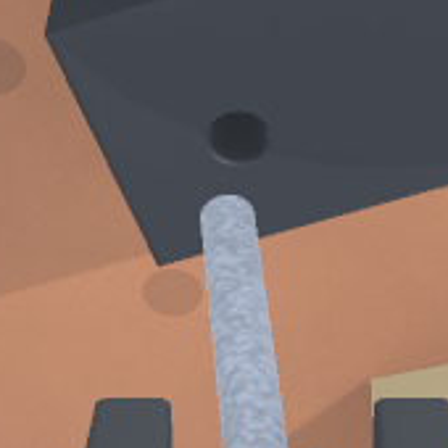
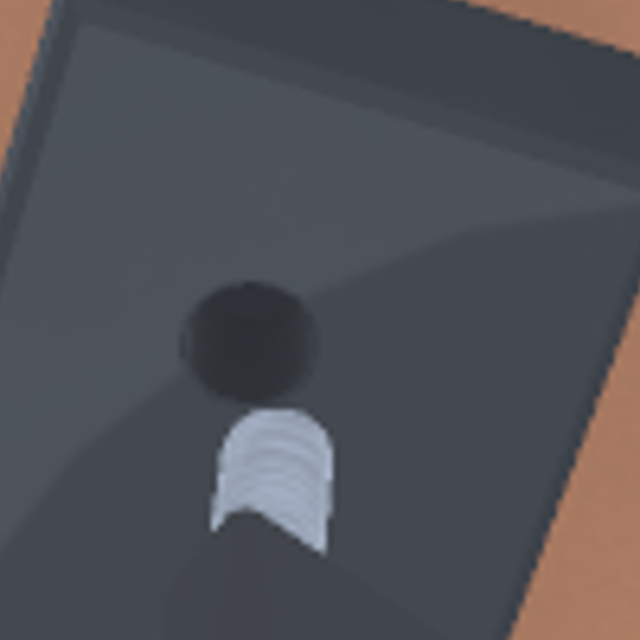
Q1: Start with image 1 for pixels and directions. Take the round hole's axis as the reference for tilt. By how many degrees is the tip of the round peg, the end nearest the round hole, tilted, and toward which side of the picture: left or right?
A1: 5.1° to the left
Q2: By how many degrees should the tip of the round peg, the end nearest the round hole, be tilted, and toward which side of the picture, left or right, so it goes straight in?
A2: 5.1° to the right
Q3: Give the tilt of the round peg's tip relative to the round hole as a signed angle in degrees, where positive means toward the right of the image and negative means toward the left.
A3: -5.1°
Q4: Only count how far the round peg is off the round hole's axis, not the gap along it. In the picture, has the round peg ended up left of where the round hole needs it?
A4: Yes
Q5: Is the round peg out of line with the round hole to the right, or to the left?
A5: left
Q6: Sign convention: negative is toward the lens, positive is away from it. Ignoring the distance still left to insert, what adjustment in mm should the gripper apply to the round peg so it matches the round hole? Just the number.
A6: 1.1
